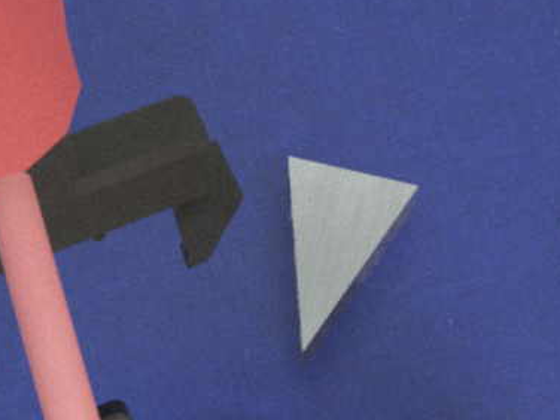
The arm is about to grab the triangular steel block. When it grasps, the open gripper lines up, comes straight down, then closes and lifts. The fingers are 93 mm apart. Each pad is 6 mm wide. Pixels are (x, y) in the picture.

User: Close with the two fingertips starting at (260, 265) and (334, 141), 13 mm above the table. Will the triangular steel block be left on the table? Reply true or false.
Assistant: true
